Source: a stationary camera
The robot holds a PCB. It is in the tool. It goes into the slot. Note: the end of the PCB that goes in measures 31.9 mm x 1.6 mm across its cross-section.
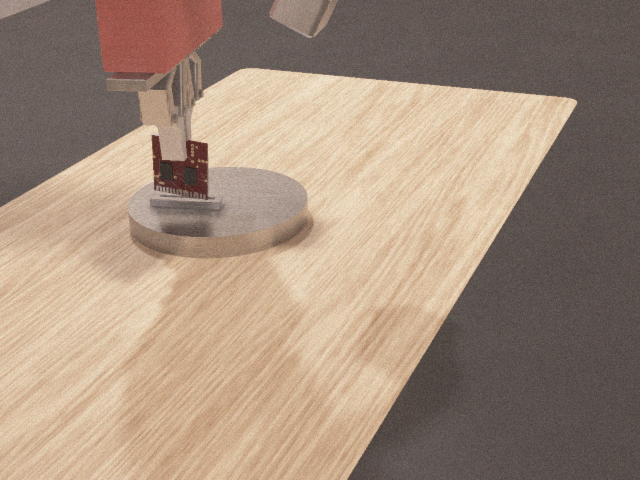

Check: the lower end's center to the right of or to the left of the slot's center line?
Left
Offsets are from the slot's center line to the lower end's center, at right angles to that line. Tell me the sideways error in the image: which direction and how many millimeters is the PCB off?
Left, 3.1 mm
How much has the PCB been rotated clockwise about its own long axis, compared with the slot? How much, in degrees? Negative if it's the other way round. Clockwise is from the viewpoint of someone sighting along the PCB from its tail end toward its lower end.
0.0
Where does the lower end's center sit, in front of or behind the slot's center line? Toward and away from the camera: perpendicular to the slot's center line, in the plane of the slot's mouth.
In front
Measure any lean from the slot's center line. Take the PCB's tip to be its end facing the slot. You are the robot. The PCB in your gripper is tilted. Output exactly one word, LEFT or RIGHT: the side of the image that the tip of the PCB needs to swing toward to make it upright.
RIGHT
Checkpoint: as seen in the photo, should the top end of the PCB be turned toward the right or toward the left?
left
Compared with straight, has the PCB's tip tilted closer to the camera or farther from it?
Farther from the camera.
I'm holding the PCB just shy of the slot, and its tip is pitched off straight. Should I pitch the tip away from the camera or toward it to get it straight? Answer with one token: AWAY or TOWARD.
TOWARD
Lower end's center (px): [181, 194]
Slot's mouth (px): [187, 197]
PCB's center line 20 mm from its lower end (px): [180, 166]
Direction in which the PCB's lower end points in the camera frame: [-0.07, 0.75, 0.66]
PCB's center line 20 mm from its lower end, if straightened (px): [178, 162]
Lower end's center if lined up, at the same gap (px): [186, 191]
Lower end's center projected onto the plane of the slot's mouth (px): [181, 200]
